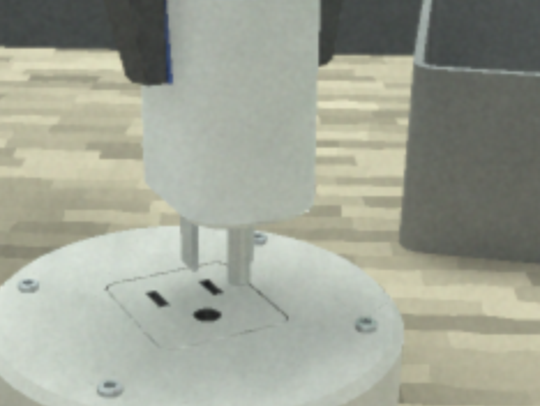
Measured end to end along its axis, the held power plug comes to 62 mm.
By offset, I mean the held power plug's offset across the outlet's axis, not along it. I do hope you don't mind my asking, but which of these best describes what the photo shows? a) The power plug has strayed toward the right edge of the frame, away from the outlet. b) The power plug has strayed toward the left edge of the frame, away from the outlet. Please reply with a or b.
a
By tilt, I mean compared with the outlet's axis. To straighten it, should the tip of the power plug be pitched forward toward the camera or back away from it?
The tip should be pitched back away from the camera.
